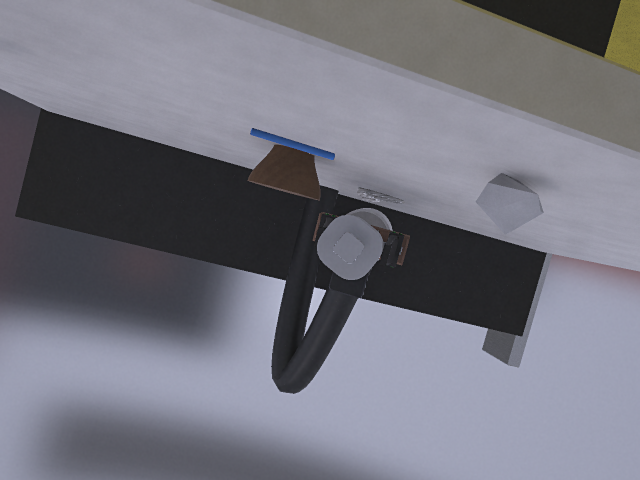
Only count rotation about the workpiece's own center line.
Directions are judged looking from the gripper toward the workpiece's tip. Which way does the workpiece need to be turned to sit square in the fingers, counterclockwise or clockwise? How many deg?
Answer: Clockwise, 24 degrees
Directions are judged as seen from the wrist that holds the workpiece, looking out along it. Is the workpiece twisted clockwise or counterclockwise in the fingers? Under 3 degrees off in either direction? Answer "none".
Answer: Counterclockwise
